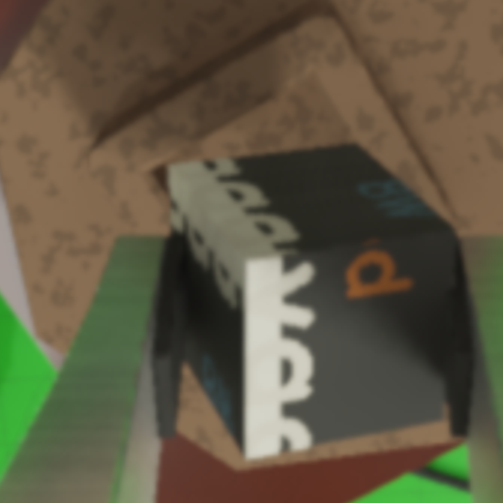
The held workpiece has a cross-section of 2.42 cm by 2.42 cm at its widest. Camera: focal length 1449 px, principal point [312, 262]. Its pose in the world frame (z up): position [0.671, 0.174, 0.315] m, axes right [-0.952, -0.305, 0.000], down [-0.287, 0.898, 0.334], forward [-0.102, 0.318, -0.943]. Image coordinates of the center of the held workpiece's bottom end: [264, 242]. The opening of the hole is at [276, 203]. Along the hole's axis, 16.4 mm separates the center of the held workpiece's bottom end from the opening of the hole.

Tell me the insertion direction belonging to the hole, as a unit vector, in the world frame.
[0.00, 0.00, -1.00]
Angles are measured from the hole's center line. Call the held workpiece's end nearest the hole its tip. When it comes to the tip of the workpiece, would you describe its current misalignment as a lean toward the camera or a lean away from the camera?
Toward
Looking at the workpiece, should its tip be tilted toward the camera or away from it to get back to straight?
away
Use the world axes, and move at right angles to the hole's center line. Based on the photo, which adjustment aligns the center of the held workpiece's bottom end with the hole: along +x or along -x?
-x
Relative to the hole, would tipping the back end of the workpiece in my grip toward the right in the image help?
No
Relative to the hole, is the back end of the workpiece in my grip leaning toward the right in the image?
Yes
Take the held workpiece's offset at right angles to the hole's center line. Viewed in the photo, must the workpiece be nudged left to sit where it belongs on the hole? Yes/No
No
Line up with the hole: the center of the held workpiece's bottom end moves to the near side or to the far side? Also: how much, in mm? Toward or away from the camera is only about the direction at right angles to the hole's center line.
0 mm
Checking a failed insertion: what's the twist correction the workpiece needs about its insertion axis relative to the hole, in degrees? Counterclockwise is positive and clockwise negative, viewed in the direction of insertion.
31°
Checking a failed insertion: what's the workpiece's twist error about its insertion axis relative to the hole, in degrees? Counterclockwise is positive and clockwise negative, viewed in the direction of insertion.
-31°
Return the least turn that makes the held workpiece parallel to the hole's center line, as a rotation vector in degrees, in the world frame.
[-1, 22, 0]
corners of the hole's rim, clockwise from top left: [149, 172], [308, 79], [402, 234], [246, 321]
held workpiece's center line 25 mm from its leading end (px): [338, 331]
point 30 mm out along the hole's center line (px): [270, 279]
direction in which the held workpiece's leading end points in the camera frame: [-0.36, -0.40, 0.84]
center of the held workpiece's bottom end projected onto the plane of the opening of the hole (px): [268, 204]
